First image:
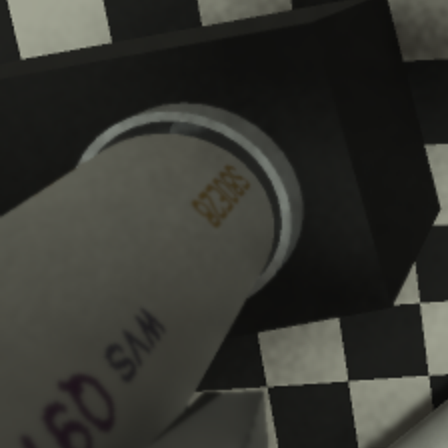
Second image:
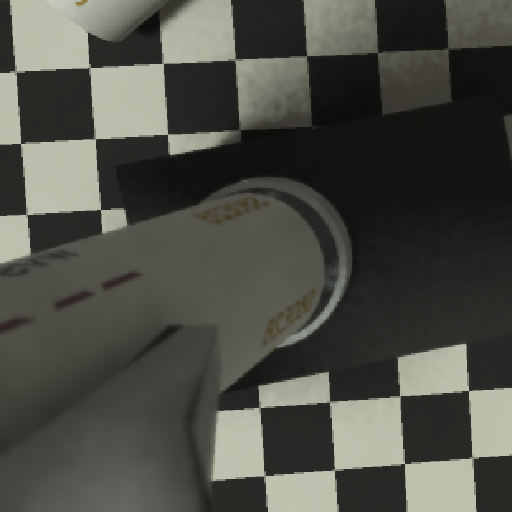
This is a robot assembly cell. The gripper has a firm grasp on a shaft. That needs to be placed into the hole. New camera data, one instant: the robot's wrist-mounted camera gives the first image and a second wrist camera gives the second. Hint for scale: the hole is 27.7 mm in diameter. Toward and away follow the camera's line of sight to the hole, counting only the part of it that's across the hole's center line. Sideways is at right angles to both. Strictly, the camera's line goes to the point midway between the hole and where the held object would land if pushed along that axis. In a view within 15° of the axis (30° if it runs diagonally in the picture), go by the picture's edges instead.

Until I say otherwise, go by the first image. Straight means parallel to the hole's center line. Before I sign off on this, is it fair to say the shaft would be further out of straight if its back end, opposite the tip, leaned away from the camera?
No
